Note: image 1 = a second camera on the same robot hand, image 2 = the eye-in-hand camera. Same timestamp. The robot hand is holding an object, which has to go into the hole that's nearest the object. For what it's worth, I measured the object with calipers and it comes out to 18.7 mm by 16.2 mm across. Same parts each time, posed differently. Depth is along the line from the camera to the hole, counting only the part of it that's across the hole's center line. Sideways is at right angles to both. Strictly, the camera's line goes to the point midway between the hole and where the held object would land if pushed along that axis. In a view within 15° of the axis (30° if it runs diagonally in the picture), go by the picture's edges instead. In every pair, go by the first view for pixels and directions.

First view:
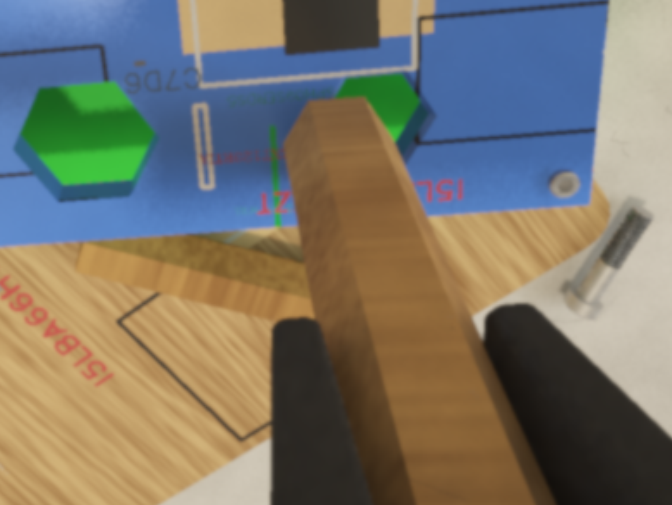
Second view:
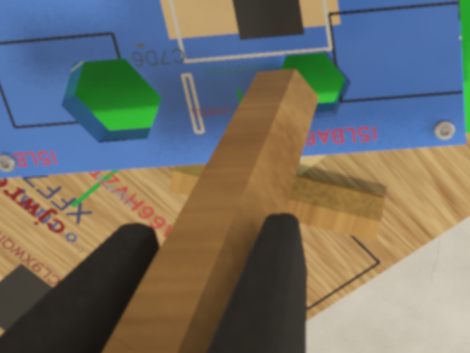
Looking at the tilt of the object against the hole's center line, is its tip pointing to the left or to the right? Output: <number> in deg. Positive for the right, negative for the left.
2

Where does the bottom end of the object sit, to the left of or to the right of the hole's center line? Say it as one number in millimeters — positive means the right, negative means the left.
-7

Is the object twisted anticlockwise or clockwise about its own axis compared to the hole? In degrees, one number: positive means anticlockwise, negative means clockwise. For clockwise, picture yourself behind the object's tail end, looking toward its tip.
0
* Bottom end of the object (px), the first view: (337, 140)
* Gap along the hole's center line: 2 mm

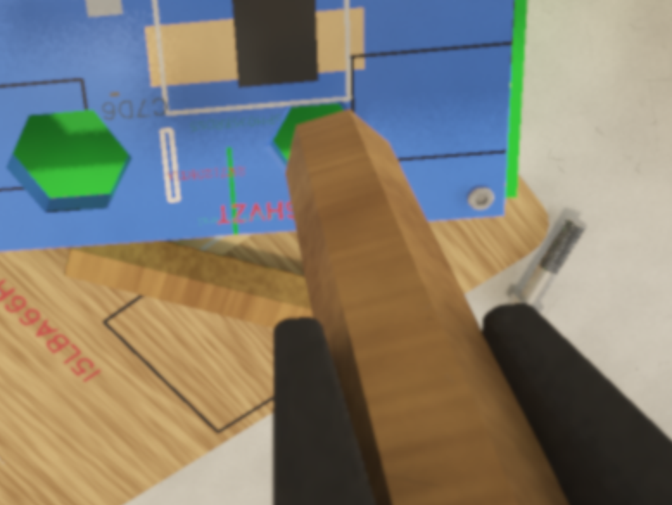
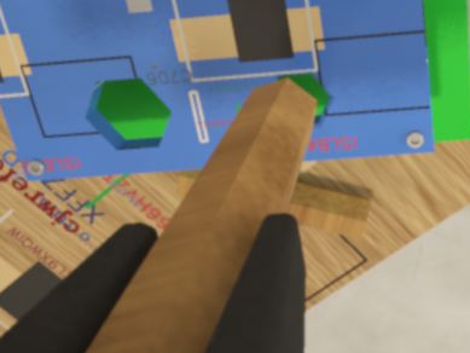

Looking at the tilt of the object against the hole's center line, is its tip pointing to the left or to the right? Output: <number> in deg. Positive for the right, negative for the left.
1

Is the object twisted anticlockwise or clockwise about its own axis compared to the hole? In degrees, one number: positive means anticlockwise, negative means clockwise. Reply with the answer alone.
15
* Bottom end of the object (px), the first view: (336, 157)
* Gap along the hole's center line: 21 mm

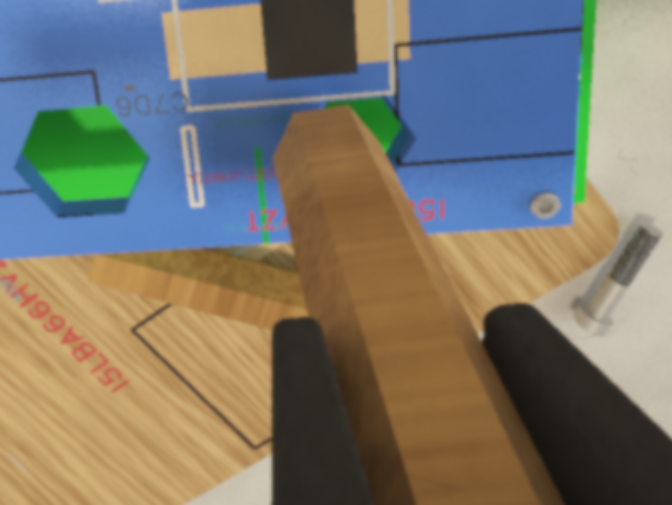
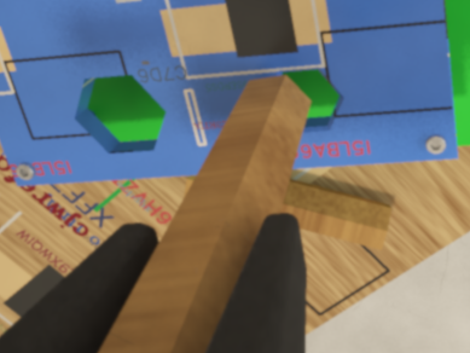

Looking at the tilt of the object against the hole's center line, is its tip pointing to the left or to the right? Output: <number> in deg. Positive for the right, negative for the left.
-3

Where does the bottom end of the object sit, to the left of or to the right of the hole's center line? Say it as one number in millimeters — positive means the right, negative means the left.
-6

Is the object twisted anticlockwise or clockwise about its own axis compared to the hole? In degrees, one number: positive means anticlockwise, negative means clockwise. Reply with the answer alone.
3
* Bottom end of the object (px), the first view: (325, 150)
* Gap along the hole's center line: 6 mm

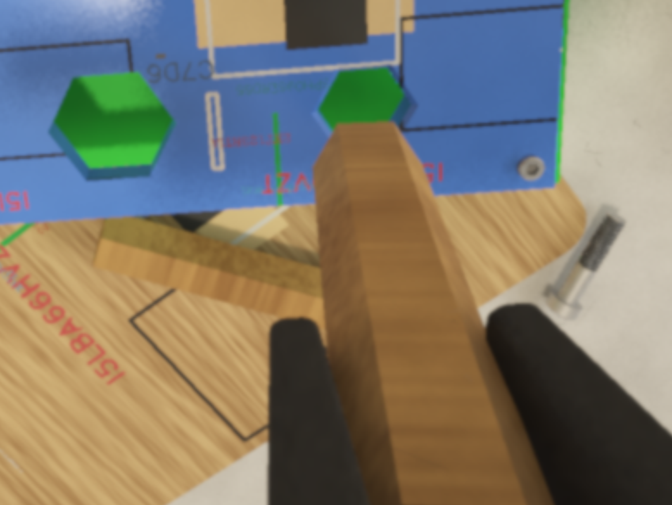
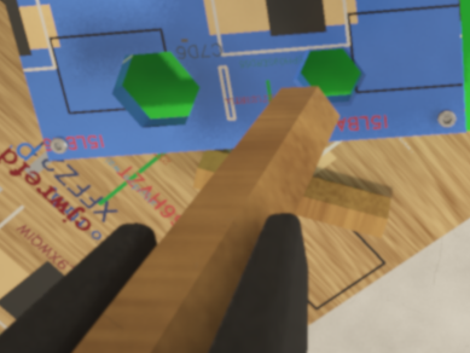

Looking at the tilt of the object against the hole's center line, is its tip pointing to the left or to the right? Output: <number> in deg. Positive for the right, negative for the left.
6

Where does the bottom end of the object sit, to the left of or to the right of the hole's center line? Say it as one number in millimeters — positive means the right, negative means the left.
-5

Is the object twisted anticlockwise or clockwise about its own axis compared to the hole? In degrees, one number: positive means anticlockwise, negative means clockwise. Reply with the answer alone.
0
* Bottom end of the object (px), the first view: (366, 165)
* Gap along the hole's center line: 22 mm

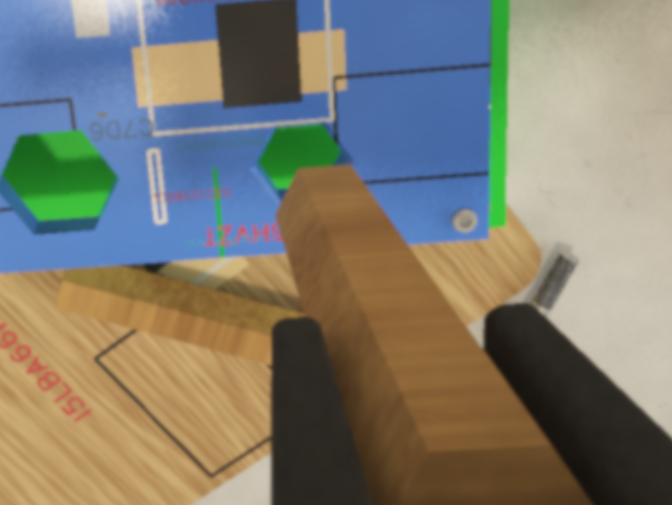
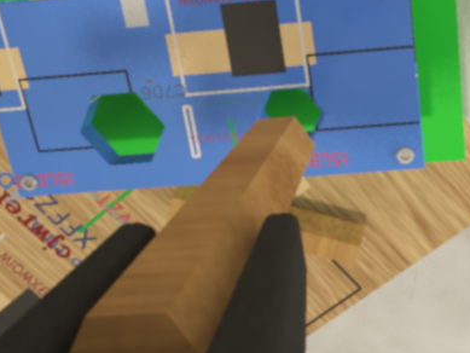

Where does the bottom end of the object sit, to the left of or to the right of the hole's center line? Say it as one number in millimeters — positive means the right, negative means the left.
2

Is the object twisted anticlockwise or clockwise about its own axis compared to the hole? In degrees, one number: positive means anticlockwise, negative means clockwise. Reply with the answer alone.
0
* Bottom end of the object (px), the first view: (327, 210)
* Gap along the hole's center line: 23 mm
